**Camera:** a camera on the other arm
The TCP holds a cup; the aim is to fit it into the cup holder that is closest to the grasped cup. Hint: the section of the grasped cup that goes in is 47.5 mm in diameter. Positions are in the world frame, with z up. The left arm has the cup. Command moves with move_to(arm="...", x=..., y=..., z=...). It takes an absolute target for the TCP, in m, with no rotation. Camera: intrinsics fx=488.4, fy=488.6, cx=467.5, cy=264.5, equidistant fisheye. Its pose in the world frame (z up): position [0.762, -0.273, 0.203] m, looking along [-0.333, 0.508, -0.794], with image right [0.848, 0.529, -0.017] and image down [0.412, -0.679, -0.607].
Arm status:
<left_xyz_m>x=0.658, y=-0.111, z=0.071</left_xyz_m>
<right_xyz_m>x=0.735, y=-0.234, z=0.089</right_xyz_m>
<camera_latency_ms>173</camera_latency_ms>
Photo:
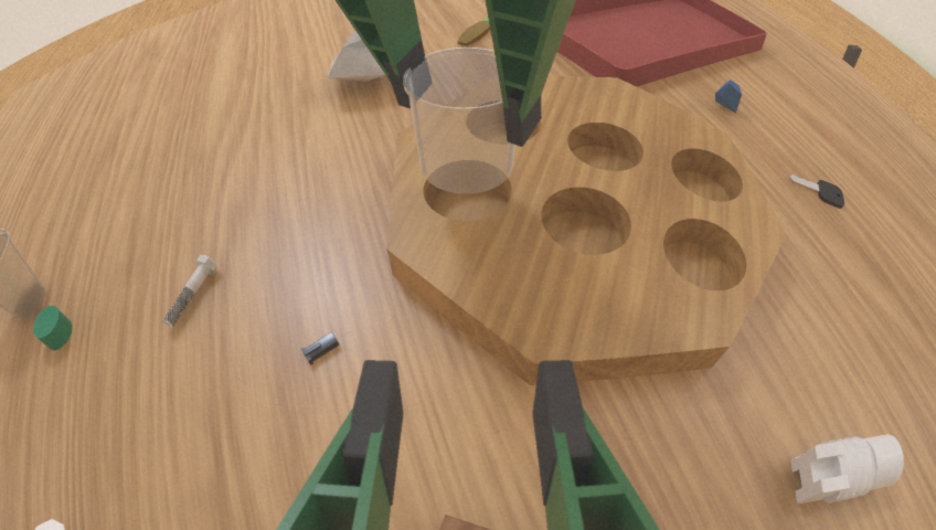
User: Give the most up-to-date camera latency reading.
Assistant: 173 ms
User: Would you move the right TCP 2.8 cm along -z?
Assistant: move_to(arm="right", x=0.735, y=-0.234, z=0.061)
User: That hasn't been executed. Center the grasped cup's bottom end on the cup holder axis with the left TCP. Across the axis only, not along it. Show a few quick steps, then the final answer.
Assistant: Now at x=0.658, y=-0.111, z=0.071
Move by x=-0.006, y=0.009, z=0.000
x: 0.658 - 0.006 = 0.652
y: -0.111 + 0.009 = -0.102
z: 0.071 + 0.000 = 0.071
Answer: move_to(arm="left", x=0.652, y=-0.102, z=0.071)
